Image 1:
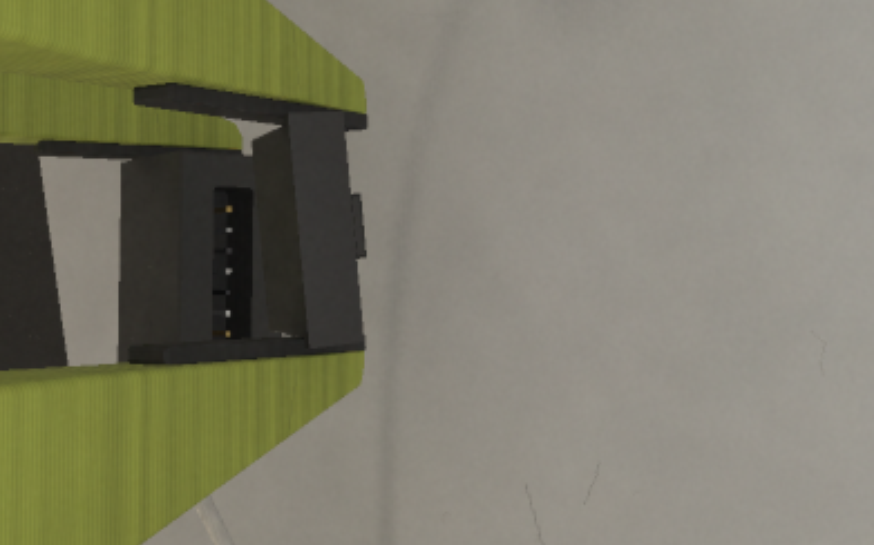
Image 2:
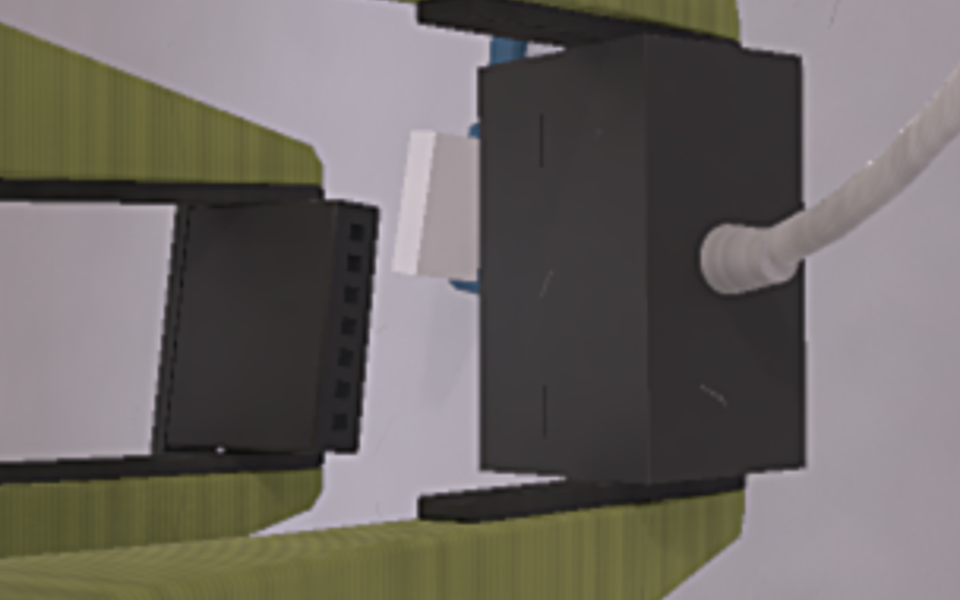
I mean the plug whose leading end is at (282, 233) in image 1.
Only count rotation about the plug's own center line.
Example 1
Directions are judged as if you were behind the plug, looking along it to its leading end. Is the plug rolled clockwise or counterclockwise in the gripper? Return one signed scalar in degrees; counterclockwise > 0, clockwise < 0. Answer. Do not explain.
6

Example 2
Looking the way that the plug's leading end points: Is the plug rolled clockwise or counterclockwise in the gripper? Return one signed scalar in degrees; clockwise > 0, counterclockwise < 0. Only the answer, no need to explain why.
-6

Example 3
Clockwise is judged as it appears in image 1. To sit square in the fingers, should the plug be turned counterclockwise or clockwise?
clockwise

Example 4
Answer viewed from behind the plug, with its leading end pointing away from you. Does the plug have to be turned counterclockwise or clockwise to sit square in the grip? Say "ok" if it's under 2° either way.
clockwise
